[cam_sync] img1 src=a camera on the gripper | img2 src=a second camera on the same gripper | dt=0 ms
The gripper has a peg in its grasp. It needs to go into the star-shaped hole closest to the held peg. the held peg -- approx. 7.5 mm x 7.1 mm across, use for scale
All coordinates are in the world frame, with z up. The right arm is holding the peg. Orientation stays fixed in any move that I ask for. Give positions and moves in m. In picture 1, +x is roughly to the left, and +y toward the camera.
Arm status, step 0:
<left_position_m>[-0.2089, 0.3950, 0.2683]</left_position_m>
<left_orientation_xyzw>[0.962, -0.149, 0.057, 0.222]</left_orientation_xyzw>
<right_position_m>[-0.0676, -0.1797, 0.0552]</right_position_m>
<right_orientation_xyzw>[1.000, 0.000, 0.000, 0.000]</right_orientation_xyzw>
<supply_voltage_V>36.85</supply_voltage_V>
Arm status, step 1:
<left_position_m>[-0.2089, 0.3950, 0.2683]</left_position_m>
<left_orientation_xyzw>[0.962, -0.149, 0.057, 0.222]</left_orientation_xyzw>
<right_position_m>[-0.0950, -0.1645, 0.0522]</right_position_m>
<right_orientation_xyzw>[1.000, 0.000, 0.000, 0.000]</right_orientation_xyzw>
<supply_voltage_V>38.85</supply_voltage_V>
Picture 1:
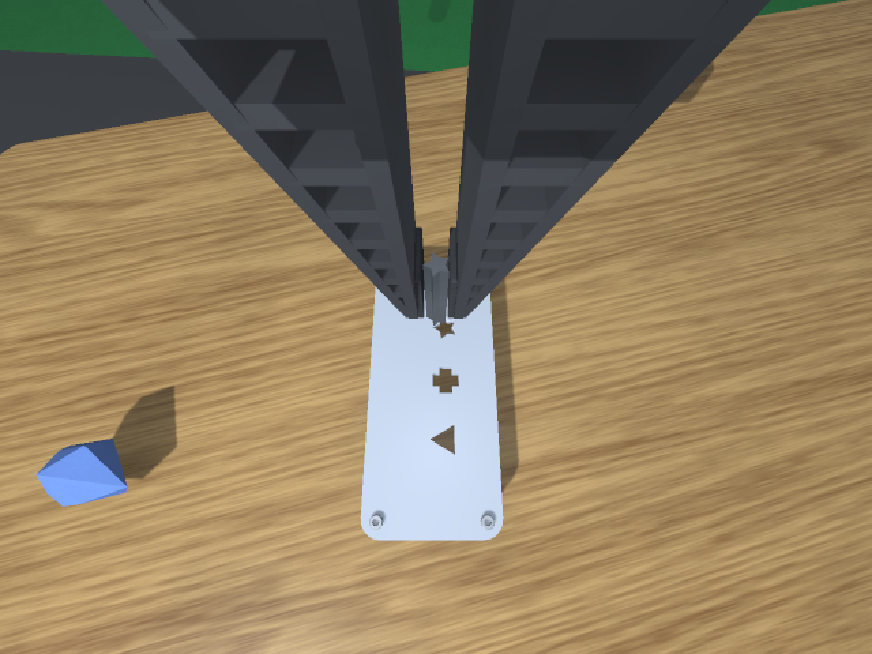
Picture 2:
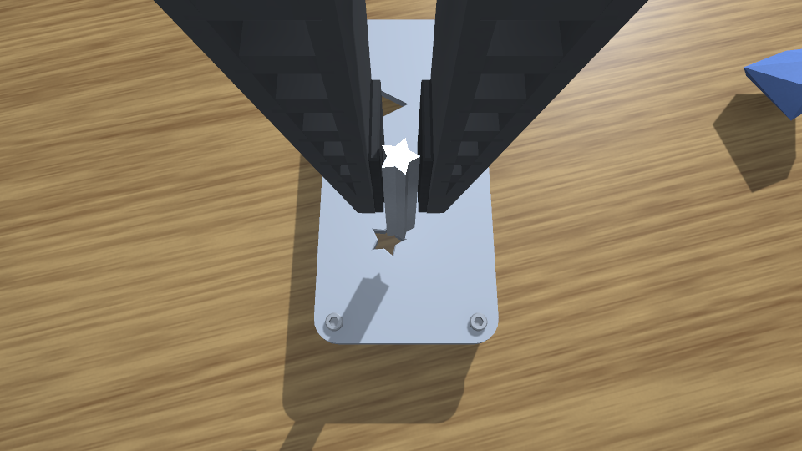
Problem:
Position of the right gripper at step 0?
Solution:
[-0.0676, -0.1797, 0.0552]

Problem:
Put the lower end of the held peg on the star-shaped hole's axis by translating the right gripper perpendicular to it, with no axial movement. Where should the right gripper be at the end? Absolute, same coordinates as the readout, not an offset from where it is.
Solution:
[-0.0985, -0.1643, 0.0522]

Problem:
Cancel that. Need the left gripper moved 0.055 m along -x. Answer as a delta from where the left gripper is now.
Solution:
[-0.0550, 0.0000, 0.0000]
